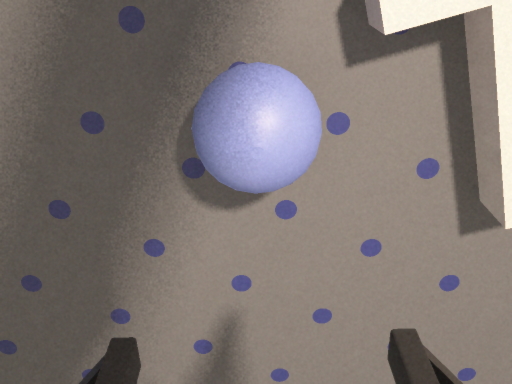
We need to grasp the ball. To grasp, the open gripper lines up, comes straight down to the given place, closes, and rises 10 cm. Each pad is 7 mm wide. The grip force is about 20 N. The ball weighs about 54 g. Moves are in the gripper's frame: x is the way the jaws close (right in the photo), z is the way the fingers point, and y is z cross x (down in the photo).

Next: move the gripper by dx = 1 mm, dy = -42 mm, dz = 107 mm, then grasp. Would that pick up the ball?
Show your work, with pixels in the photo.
Open fingertips: [179, 79] and [332, 74]
Their height above the table: 32 mm
Way in: clear.
The fingers overlap it by 14 mm from their tips.
They meet a corner or a slope.
That's too steep for friction to hold.
Answer: No

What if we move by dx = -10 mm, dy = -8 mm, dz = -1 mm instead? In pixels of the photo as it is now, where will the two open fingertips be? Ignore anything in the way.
[93, 328] and [350, 320]
